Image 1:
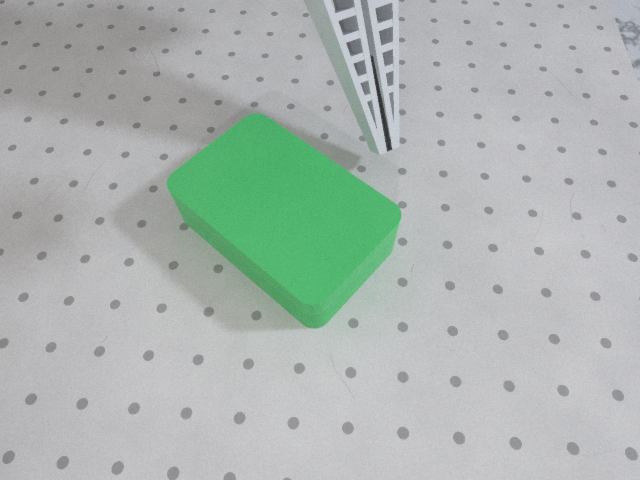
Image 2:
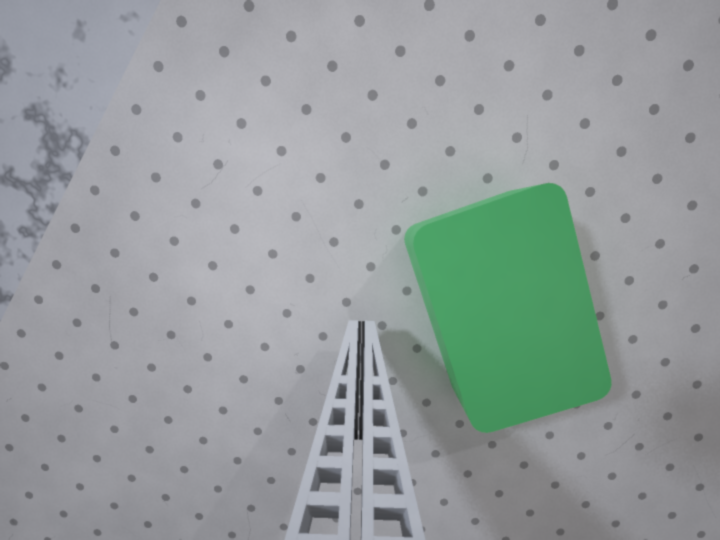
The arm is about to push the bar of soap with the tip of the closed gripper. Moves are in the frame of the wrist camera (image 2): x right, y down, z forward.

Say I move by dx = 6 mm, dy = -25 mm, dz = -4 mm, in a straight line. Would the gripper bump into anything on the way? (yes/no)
no

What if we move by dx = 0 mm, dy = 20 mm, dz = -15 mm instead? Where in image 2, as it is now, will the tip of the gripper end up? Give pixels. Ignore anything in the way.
(361, 391)

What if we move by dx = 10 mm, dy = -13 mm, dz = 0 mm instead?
(386, 295)
